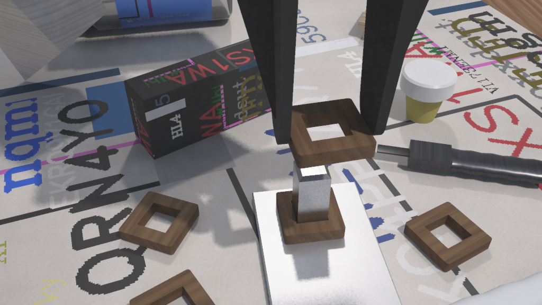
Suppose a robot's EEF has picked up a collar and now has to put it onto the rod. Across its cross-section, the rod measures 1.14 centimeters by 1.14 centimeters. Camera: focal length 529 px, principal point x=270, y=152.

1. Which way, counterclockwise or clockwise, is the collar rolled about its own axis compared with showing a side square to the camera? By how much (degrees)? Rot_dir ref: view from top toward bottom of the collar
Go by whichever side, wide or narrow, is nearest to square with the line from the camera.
counterclockwise, 20°

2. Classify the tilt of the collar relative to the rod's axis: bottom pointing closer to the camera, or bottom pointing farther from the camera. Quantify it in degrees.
farther, 1°

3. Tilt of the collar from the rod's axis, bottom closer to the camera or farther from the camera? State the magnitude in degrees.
farther, 1°

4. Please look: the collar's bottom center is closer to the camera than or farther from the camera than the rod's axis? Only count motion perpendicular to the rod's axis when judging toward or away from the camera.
closer

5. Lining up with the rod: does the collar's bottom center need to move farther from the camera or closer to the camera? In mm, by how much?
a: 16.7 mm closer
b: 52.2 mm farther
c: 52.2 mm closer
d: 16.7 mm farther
d

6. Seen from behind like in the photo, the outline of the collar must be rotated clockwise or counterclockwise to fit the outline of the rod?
clockwise

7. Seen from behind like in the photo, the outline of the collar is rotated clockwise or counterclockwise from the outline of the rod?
counterclockwise

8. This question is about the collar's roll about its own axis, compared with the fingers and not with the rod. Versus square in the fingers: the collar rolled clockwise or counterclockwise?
counterclockwise
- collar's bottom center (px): x=325, y=138
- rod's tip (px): x=312, y=166
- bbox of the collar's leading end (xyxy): [279, 111, 375, 170]
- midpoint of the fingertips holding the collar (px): x=325, y=133
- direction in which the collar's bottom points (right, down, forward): [0.00, 0.75, 0.66]
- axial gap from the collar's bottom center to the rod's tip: 26.4 mm
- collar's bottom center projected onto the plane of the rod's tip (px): x=320, y=201
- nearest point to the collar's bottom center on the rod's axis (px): x=316, y=105
